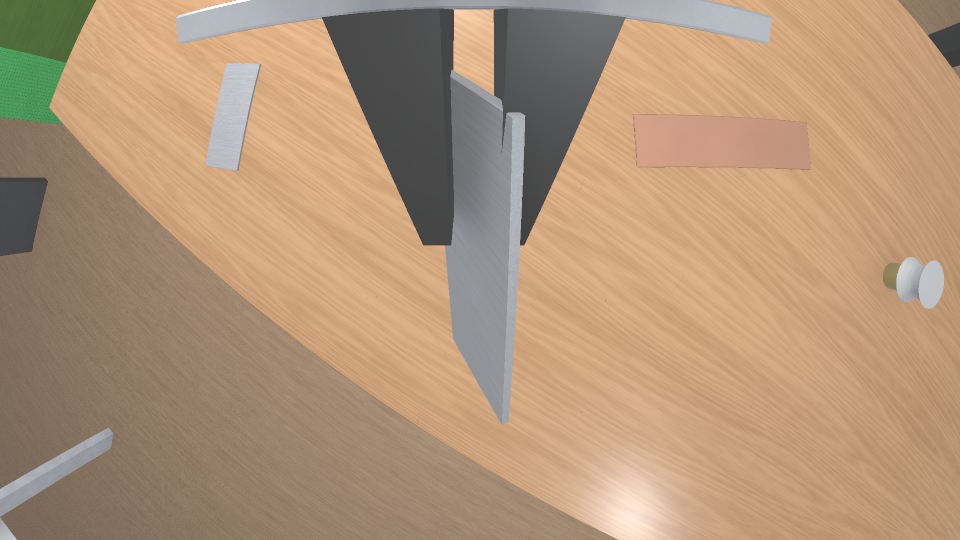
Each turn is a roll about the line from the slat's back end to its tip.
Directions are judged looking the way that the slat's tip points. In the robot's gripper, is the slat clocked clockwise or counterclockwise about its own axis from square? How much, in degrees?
24° counterclockwise
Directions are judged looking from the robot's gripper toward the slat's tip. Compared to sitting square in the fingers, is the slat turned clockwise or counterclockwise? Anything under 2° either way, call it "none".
Counterclockwise
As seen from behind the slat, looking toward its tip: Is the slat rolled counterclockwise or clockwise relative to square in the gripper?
Counterclockwise
